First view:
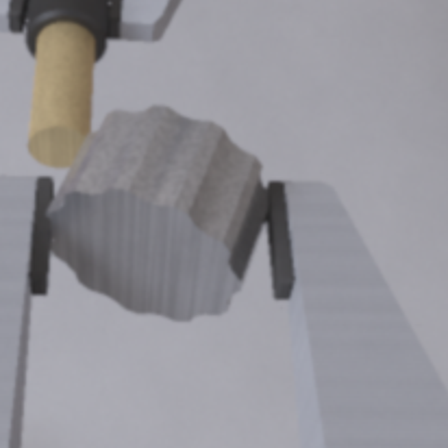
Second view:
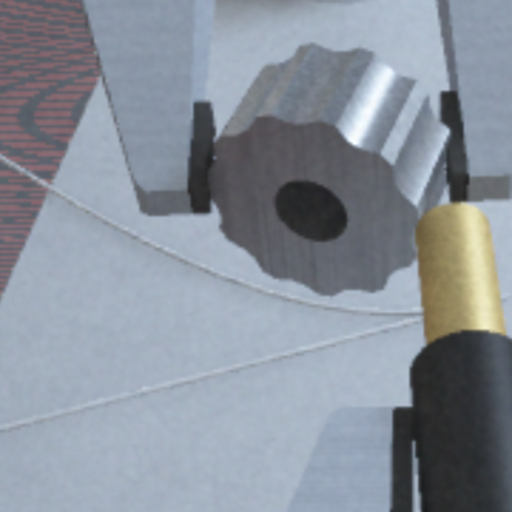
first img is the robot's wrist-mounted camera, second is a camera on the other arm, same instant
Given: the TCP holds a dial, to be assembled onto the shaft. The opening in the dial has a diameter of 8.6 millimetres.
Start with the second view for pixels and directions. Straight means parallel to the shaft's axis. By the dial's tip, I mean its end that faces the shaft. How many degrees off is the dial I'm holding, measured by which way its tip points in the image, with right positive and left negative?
-20°

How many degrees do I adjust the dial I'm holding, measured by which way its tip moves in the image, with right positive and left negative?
20°

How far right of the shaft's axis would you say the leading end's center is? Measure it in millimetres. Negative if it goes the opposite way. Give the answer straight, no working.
-15.4

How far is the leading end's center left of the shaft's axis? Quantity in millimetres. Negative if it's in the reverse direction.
+15.4
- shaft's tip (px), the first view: [59, 148]
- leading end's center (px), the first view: [176, 177]
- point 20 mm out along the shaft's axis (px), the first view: [50, 273]
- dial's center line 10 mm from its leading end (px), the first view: [150, 235]
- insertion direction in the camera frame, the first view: [0.00, -0.79, 0.62]
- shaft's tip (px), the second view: [452, 232]
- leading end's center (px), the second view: [311, 211]
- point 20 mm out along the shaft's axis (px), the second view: [439, 119]
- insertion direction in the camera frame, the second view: [0.07, 0.77, -0.64]
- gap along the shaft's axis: 4.6 mm
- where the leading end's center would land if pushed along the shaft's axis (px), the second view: [311, 239]
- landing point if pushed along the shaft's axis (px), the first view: [175, 150]
